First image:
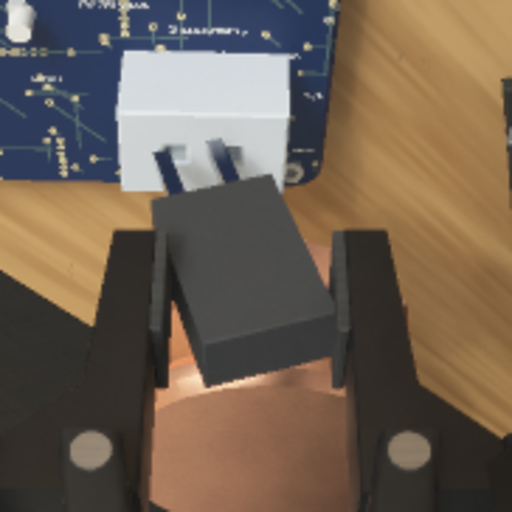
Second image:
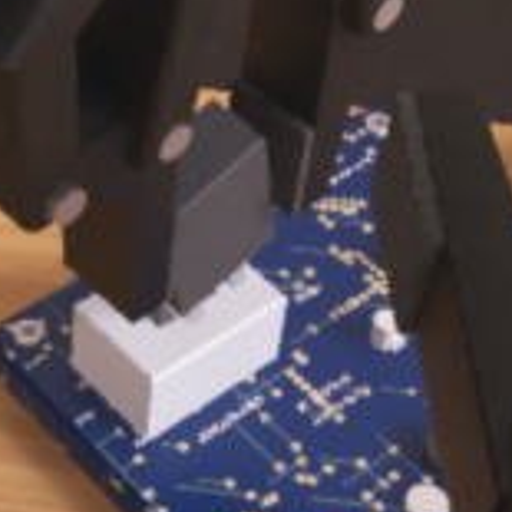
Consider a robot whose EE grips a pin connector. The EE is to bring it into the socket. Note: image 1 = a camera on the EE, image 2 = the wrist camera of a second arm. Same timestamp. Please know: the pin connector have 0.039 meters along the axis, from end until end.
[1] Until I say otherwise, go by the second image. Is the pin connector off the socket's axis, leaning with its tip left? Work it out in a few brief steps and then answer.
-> Tip at (213, 297)
30 mm back along its center line: (195, 196)
If it were straight, that would be at (233, 147)
The difference has a component of 31.8 px left
At about 7.93 px/mm, that's 31.8 / 7.93 = 4.0 mm
Its back end leans asin(4.0 / 30) = 8° that way, so its tip points right
So: no
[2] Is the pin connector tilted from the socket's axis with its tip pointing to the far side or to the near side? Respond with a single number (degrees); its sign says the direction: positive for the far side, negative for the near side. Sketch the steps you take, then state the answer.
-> If it were straight, the pin connector would be seen about 40° from end-on
It's seen about 25° from end-on
Its back end leans 40 - 25 = 15° to the near side, so its tip points to the far side
So: +15
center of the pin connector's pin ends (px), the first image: (187, 151)
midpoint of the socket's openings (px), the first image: (202, 155)
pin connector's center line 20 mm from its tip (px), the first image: (226, 244)
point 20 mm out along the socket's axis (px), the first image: (198, 258)
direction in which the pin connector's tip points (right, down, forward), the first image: [-0.28, -0.68, 0.68]
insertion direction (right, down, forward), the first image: [0.01, -0.77, 0.64]
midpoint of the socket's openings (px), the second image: (180, 300)
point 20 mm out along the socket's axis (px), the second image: (191, 205)
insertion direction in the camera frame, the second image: [0.02, 0.72, 0.70]
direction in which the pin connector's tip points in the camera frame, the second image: [0.20, 0.51, 0.84]
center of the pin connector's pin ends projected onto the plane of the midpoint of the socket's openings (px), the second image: (211, 311)
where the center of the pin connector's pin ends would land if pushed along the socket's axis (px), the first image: (188, 135)
